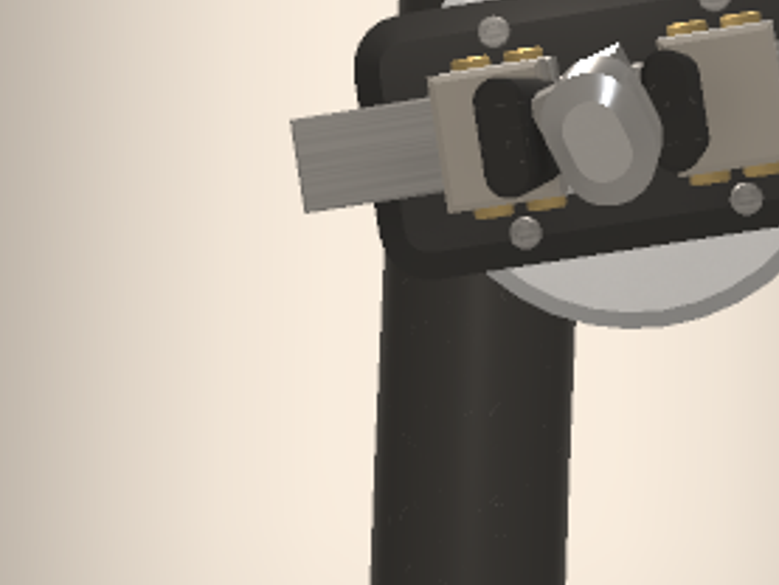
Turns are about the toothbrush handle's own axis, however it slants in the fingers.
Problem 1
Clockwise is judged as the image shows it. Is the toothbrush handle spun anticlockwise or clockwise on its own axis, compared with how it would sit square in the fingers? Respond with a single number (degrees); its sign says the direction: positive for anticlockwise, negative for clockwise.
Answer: 18
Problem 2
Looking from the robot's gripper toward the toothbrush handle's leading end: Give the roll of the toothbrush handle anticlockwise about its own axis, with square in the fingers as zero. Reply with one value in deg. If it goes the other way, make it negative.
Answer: -18
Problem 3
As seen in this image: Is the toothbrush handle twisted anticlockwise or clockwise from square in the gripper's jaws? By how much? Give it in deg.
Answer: anticlockwise, 18°
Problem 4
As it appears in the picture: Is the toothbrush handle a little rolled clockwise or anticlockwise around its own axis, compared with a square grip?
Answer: anticlockwise
